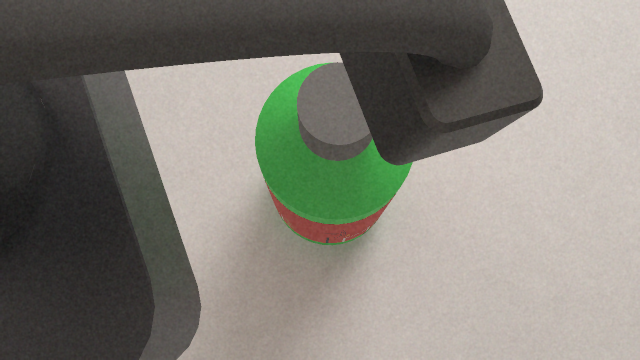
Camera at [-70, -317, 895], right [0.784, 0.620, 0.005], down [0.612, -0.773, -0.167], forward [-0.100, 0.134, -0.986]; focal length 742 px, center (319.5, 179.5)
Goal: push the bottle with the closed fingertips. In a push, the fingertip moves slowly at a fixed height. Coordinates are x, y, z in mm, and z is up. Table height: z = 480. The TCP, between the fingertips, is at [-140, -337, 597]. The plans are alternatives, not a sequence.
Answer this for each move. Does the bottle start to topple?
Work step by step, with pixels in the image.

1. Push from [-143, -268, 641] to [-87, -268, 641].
Center of mass: [332, 164]
Path: [240, 67] to [365, 164]
The push is 161 mm up, and the edge of the base is 32 mm past the center of mass.
Tipping takes table friction over about 0.2, and most tables have more.
Answer: Yes.

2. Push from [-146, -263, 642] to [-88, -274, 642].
Center of mass: [332, 164]
Path: [244, 51] to [352, 176]
The push is 162 mm up, and the edge of the base is 32 mm past the center of mass.
Tipping takes table friction over about 0.2, and most tables have more.
Answer: Yes.
